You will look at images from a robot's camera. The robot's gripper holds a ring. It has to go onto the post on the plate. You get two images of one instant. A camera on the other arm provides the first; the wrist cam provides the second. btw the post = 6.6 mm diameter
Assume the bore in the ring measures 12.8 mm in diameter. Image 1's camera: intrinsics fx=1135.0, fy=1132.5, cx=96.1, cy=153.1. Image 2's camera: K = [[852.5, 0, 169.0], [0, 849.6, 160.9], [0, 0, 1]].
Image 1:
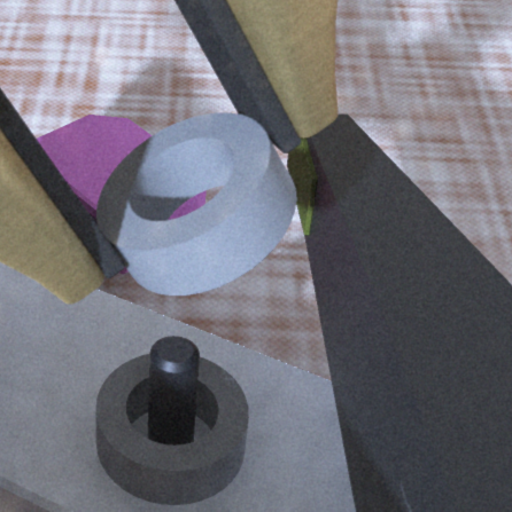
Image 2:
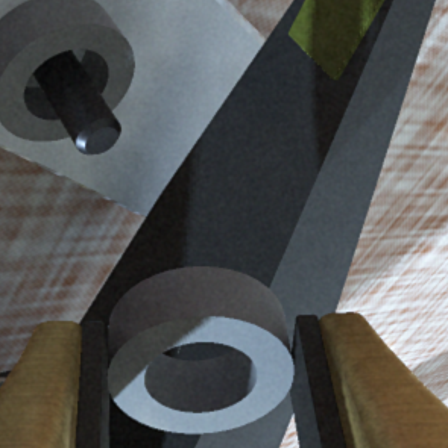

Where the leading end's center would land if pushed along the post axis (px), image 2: (103, 173)
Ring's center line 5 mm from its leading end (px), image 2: (199, 360)
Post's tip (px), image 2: (101, 141)
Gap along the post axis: 26.8 mm
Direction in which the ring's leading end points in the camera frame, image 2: [-0.03, -0.62, 0.78]

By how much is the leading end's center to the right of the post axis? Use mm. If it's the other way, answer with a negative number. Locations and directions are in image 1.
3.3

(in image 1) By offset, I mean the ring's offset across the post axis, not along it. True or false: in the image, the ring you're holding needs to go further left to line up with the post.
True
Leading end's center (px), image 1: (210, 225)
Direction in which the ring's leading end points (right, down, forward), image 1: [0.47, 0.71, 0.52]

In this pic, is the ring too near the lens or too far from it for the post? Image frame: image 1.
Too near

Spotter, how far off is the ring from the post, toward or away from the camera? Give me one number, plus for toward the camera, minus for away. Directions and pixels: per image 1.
+5.8 mm
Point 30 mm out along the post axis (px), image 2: (213, 319)
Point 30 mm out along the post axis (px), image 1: (184, 170)
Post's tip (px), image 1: (175, 349)
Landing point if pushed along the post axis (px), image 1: (198, 384)
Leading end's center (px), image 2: (196, 326)
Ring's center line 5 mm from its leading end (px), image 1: (191, 195)

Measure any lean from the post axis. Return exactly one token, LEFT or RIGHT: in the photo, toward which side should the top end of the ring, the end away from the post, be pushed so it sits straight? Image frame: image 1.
RIGHT

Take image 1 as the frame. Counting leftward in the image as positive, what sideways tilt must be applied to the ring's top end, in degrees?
-28°

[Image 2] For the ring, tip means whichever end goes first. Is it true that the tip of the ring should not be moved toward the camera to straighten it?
No

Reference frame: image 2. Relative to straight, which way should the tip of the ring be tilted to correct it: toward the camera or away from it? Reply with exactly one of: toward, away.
toward
